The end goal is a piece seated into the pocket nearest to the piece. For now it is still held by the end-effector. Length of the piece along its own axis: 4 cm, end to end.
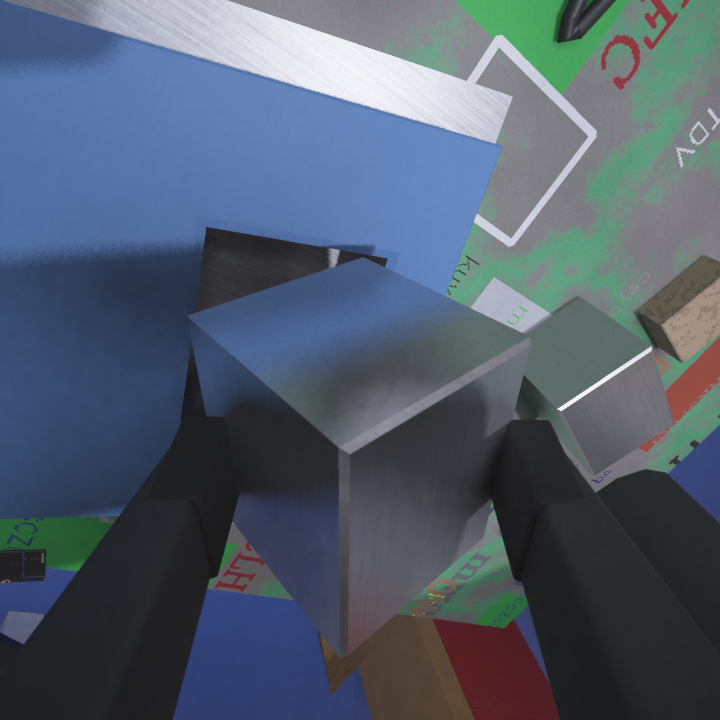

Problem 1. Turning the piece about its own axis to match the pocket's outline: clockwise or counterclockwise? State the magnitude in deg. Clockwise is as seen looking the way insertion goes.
16° clockwise
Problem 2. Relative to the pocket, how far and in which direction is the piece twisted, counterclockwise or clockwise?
It's twisted 16° counterclockwise.
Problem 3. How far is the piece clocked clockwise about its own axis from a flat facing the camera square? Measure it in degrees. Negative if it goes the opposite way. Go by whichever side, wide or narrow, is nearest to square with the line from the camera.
+35
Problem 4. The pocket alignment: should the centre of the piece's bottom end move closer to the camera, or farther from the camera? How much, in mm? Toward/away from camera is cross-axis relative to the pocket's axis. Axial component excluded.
1.2 mm closer
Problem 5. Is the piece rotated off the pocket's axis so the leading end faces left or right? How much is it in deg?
24° left
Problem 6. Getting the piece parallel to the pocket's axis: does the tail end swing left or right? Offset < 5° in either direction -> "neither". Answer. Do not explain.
Left
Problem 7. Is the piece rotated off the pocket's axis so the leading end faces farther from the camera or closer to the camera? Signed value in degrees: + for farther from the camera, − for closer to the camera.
-6
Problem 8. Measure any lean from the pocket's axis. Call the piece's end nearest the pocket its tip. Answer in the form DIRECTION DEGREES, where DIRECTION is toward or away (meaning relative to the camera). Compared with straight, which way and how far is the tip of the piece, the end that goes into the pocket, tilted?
toward 6
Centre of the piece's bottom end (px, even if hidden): (289,386)
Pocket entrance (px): (280,347)
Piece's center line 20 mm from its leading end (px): (351,438)
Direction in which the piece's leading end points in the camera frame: [-0.65, -0.44, 0.62]
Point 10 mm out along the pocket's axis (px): (287,371)
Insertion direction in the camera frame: [-0.27, -0.53, 0.80]
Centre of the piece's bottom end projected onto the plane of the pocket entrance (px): (279,352)
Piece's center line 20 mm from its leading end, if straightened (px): (308,452)
